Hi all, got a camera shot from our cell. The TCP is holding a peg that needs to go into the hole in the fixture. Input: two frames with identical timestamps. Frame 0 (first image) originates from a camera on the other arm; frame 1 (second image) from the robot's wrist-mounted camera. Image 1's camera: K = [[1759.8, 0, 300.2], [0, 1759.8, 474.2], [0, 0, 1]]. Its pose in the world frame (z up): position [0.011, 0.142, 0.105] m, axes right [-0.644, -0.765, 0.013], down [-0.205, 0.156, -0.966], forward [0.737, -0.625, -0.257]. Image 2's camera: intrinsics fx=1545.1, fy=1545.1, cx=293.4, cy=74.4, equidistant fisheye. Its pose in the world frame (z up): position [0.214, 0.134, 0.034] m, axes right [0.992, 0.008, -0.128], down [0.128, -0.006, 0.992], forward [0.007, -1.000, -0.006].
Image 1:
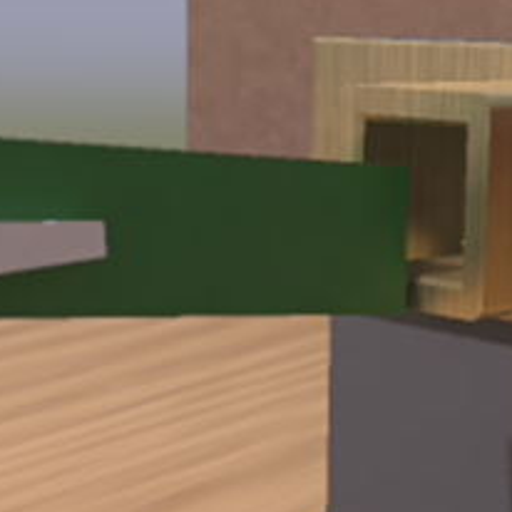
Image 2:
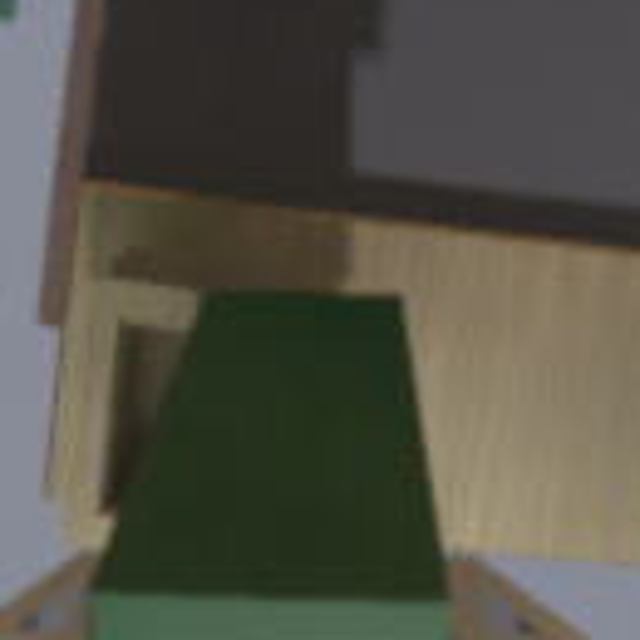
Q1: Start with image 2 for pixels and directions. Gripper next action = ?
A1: Swing the peg's back end 2° right and 5° toward the top of the picture, pivoting on its leading end. Turn it 7° clockwise, as seen from its back end. Shift the peg 11.1 mm left and 6.1 mm toward the bottom of the picture. Then push it straight in.
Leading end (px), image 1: [355, 241]
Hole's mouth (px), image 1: [407, 199]
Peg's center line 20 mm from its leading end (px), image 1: [260, 238]
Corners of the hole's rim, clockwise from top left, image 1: [359, 119], [463, 128], [458, 283], [356, 265]
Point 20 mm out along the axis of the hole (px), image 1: [309, 207]
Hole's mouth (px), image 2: [210, 431]
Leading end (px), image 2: [302, 385]
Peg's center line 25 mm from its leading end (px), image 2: [296, 453]
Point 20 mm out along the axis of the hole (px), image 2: [202, 472]
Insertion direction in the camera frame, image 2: [-0.01, 0.01, 1.00]
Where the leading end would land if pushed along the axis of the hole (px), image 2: [302, 382]
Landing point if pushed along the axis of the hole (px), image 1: [362, 240]

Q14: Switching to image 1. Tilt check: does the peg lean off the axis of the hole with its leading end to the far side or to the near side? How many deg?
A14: 2° to the far side

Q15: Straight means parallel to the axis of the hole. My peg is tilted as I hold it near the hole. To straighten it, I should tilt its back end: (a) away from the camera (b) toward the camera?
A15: a

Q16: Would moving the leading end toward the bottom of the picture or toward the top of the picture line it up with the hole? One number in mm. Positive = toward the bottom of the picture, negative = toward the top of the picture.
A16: -5.8
